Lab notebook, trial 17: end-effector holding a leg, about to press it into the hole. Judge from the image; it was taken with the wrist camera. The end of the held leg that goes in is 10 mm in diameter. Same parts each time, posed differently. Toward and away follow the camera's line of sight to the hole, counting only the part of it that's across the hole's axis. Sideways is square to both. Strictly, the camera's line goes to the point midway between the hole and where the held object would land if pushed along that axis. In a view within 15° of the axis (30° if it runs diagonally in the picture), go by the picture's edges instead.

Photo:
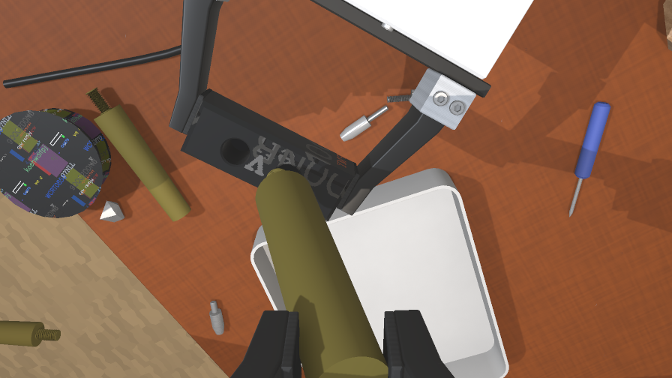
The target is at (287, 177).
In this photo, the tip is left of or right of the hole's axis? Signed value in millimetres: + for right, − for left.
-3.6
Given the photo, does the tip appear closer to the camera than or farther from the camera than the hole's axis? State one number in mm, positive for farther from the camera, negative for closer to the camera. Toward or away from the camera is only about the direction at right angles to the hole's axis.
-1.3

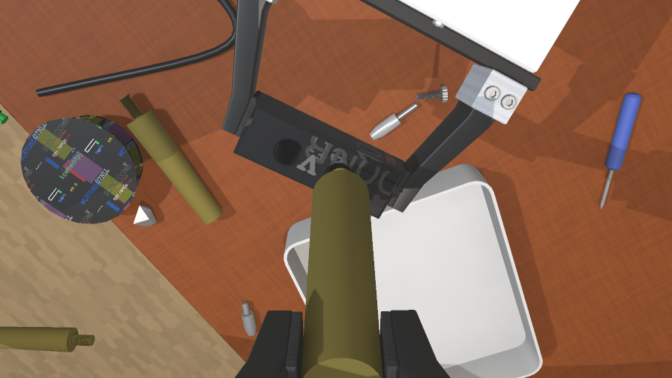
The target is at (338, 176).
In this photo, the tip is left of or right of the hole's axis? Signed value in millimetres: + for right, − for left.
0.7
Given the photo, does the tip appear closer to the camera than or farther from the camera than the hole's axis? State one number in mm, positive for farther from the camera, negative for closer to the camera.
-1.4
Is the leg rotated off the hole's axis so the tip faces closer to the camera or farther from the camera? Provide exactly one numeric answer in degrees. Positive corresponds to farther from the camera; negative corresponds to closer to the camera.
0

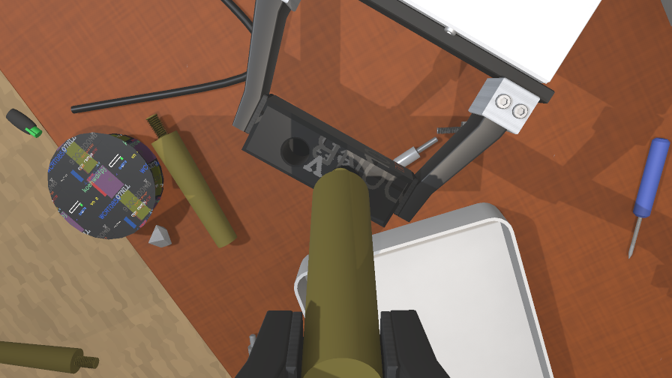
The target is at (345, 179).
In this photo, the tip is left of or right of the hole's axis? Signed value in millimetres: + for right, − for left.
-1.9
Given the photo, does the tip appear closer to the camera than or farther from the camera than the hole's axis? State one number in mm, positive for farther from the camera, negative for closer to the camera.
-0.9
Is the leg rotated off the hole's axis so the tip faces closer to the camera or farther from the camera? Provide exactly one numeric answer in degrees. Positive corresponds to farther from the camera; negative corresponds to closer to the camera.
-6

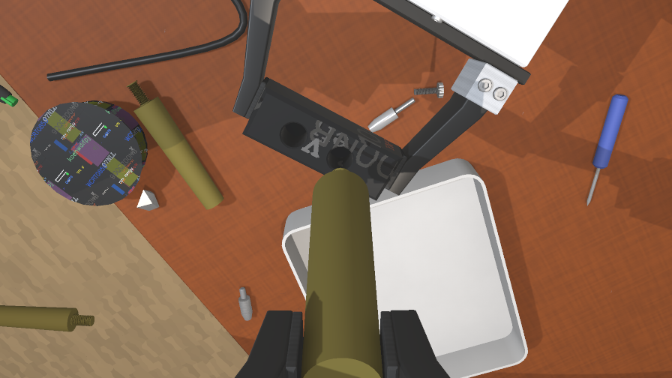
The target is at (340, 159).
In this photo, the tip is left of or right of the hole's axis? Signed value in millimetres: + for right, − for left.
0.0
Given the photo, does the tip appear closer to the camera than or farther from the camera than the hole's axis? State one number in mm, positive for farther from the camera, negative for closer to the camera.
0.0
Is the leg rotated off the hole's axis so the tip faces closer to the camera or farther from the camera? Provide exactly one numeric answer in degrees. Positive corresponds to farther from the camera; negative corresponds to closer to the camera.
0

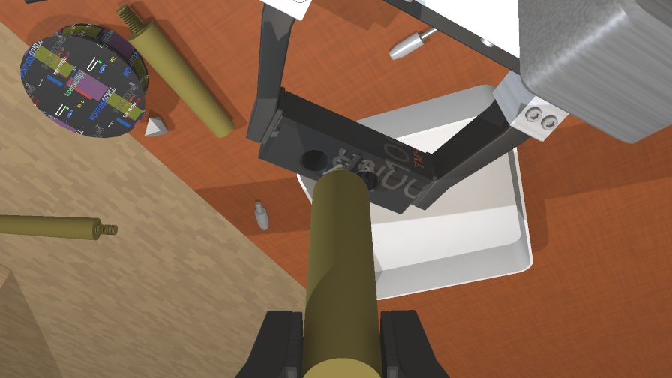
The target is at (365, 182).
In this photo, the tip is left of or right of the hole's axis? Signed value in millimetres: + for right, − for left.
-10.3
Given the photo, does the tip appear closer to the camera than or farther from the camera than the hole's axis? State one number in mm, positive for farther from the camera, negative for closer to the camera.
-4.2
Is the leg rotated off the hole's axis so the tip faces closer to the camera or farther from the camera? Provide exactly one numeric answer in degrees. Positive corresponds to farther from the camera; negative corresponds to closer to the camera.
20

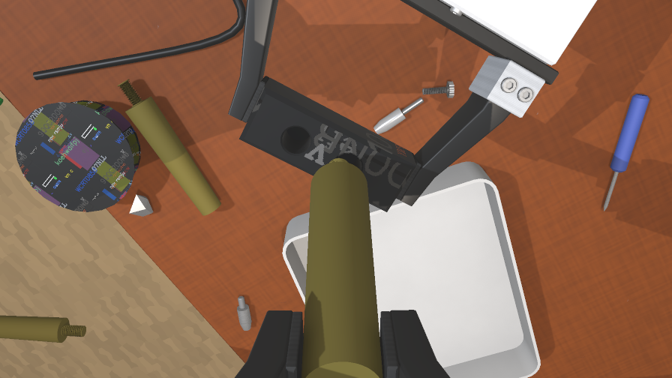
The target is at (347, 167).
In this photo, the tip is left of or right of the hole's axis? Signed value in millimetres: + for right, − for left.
-3.7
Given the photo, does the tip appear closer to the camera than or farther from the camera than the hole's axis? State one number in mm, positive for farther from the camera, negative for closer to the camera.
0.3
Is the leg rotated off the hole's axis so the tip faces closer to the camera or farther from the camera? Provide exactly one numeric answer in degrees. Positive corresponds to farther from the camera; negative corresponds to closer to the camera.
-2

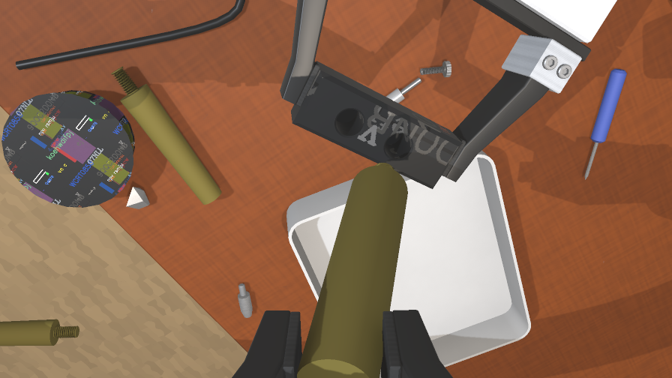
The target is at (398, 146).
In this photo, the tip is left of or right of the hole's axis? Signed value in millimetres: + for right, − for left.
-10.9
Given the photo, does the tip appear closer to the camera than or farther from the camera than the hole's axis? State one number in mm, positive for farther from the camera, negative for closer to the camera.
2.3
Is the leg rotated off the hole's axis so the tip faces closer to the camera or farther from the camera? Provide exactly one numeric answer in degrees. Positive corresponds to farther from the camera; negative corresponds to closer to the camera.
9

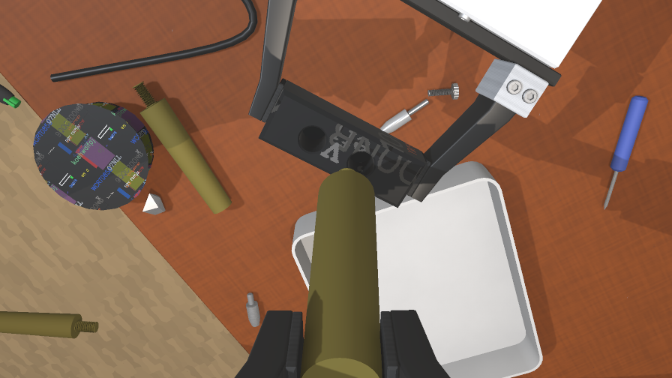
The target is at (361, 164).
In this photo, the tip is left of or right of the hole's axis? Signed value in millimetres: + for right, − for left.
-6.5
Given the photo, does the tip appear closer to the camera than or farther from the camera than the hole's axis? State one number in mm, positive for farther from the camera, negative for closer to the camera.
1.1
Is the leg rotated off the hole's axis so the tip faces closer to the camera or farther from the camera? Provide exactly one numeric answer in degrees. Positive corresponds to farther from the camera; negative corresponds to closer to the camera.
0
